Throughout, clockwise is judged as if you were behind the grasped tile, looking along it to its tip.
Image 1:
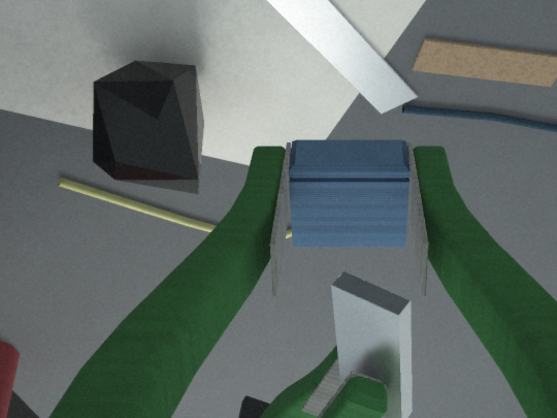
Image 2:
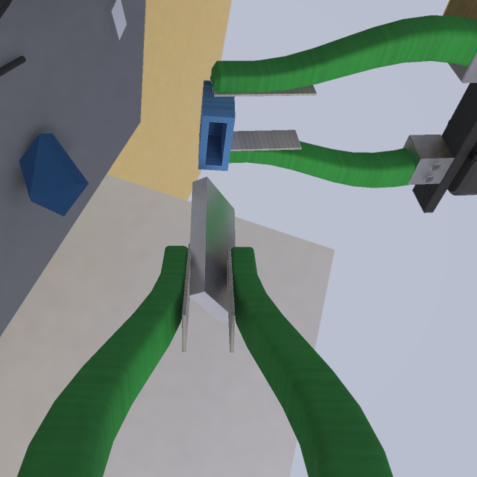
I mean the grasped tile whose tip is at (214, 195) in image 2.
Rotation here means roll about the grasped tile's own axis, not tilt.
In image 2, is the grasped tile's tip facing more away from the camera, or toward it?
away
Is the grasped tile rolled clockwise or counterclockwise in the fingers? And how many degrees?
counterclockwise, 30°
